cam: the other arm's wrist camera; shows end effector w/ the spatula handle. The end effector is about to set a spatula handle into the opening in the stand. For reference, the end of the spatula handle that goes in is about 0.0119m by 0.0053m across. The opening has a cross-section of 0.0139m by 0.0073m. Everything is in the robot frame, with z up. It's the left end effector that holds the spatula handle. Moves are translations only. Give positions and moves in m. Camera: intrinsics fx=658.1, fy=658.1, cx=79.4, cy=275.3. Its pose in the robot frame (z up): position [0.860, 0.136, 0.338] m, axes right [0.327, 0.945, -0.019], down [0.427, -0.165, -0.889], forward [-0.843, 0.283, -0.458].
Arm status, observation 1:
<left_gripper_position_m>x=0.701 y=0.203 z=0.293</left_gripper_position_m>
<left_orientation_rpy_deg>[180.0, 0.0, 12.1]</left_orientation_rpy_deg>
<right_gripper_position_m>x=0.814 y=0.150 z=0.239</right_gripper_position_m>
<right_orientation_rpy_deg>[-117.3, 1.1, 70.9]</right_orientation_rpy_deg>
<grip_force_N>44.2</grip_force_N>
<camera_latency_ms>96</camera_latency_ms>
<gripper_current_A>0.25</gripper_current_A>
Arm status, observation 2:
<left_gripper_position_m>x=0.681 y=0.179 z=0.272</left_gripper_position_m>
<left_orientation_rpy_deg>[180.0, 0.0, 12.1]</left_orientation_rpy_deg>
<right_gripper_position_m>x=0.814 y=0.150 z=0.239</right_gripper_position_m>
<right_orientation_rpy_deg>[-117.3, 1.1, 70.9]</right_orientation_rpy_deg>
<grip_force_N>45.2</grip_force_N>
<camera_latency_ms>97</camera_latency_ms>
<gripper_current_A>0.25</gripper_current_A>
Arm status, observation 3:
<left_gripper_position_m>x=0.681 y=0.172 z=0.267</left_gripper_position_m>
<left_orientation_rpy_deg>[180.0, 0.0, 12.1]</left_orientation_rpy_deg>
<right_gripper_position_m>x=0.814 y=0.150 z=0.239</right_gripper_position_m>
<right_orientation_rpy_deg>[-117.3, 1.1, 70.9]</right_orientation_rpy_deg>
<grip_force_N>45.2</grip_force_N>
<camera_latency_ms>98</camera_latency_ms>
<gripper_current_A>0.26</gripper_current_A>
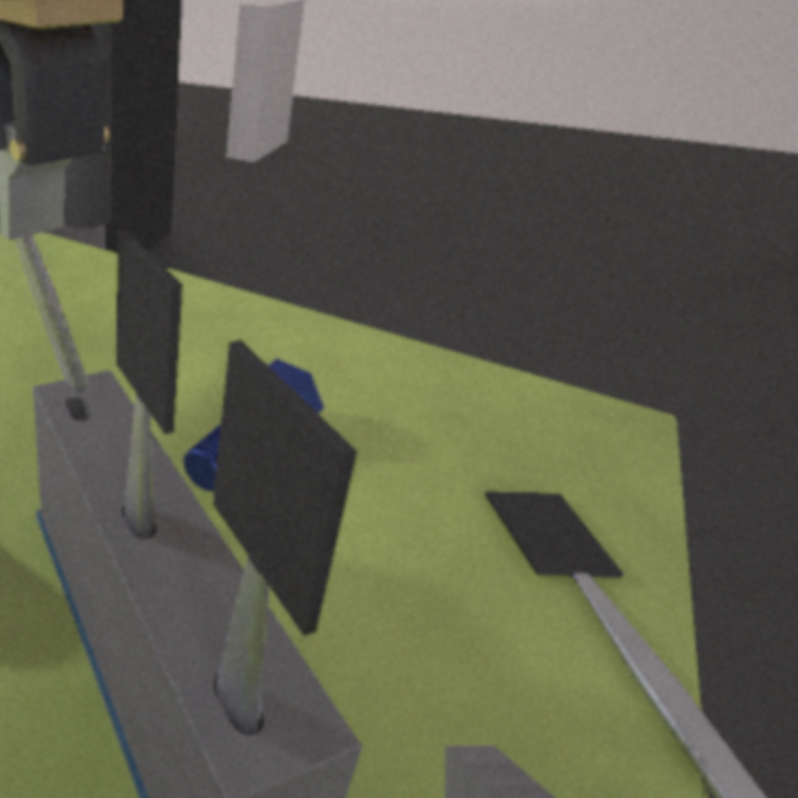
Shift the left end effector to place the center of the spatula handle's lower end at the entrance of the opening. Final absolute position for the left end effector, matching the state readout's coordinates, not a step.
x=0.677 y=0.173 z=0.255
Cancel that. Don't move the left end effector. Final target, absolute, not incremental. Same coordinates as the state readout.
x=0.681 y=0.172 z=0.267
